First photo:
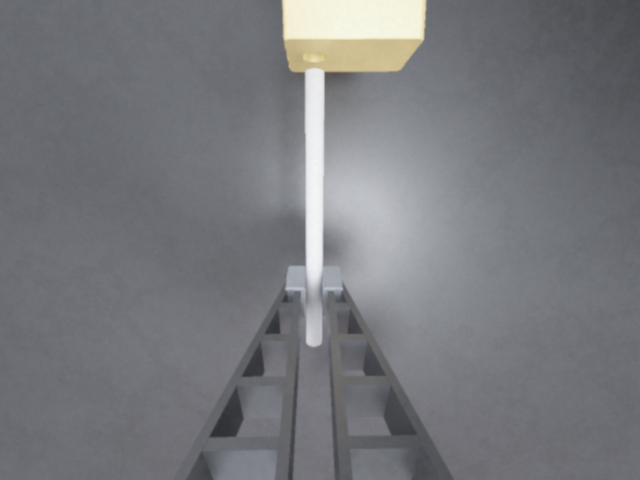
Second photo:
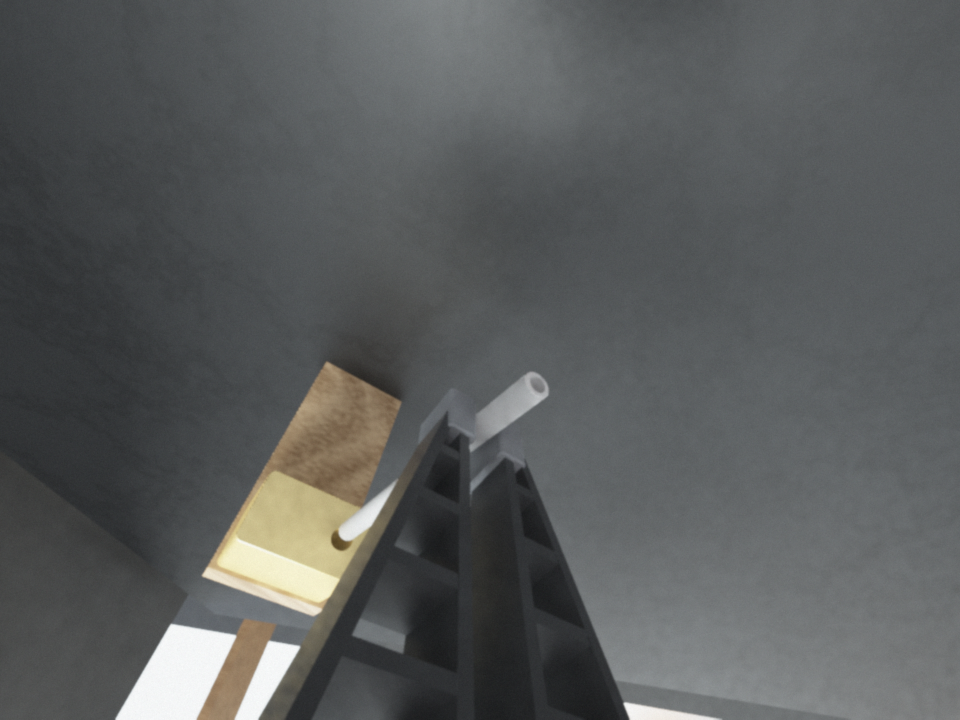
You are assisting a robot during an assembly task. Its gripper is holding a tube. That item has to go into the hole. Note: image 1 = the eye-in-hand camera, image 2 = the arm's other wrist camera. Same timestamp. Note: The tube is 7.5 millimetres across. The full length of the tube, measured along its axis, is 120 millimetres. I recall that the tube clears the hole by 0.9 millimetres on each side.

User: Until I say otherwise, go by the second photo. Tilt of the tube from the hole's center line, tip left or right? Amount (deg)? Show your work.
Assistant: Tip at (347, 531)
50 mm back along its center line: (404, 487)
If it were straight, that would be at (401, 486)
The difference has a component of 2.7 px right
At about 2.76 px/mm, that's 2.7 / 2.76 = 1.0 mm
Its tail end leans asin(1.0 / 50) = 1° that way, so its tip points left
Answer: Left, 1 deg

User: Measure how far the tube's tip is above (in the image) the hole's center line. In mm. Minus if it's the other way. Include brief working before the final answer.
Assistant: Tip at (347, 531), hole at (341, 539)
Gap along the axis ≈ 4.6 mm
Pushed straight in, it lands at (343, 534)
Its miss has a component of 5.0 px toward the top of the picture
Scale that way ≈ 2.49 px/mm
Offset = 5.0 / 2.49 = 2.0 mm
Answer: 2.0
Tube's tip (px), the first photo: (314, 72)
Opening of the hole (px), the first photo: (314, 57)
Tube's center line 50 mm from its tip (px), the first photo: (314, 198)
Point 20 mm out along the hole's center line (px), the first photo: (315, 112)
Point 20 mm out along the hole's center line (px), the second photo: (360, 524)
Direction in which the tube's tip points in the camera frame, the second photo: [-0.56, 0.53, 0.63]
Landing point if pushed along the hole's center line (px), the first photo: (314, 59)
